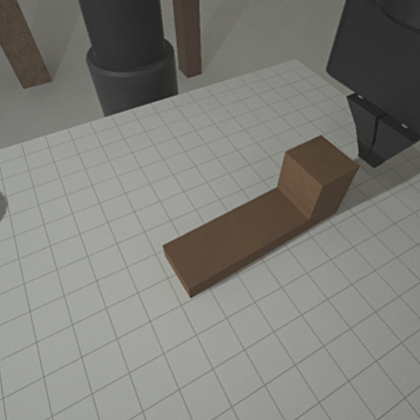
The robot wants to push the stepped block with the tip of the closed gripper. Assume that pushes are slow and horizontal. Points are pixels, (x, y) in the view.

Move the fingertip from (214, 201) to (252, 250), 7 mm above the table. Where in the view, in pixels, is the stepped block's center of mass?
(278, 208)

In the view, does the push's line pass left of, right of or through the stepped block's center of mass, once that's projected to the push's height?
Left of it

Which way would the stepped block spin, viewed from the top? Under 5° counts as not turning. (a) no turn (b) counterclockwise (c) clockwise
b
